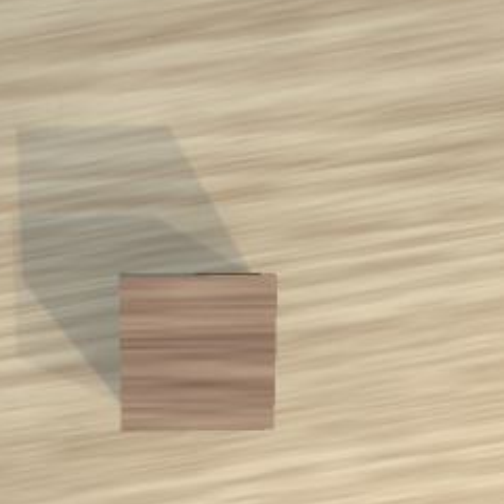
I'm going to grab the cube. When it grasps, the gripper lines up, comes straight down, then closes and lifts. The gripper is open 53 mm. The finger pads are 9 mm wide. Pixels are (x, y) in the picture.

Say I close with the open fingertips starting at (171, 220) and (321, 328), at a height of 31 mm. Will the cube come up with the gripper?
No
